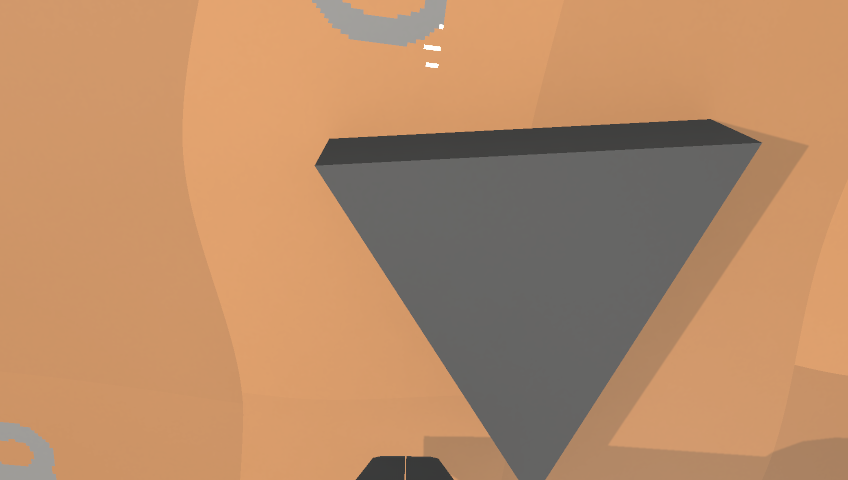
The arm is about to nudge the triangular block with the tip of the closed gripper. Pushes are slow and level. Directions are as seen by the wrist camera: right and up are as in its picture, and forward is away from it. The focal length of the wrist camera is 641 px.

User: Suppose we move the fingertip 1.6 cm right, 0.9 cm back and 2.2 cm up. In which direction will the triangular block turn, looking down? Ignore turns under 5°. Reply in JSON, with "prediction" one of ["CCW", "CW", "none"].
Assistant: {"prediction": "CCW"}

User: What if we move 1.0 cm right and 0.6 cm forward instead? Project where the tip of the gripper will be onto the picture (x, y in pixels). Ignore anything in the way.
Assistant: (466, 451)
